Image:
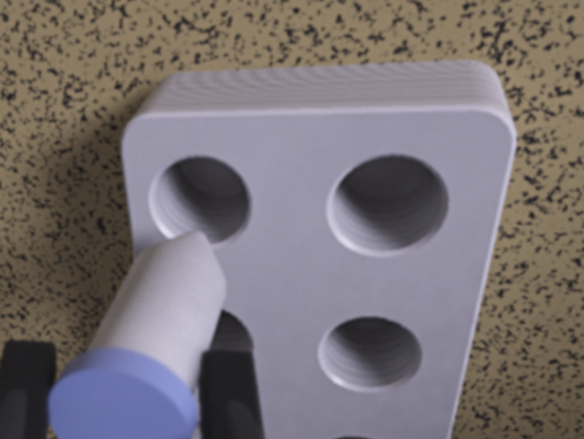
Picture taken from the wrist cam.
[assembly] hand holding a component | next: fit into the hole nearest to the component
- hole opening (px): (199, 204)
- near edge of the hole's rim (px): (217, 162)
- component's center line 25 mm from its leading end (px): (169, 304)
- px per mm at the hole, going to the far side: 4.0
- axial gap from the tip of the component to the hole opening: 0.87 cm
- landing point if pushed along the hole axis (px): (204, 221)
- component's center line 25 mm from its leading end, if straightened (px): (169, 304)
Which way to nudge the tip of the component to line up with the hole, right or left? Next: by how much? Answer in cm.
0.25 cm left
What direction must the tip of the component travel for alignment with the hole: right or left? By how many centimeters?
0.25 cm left
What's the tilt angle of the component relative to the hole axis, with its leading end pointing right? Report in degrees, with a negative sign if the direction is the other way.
0
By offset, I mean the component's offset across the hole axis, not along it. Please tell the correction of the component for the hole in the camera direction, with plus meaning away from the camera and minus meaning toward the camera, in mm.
-3.6 mm
